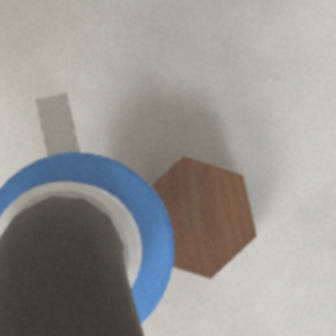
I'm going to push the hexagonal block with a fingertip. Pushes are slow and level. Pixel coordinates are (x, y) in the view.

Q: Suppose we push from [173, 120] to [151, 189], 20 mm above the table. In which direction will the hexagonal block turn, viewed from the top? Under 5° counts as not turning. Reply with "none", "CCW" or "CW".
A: CCW
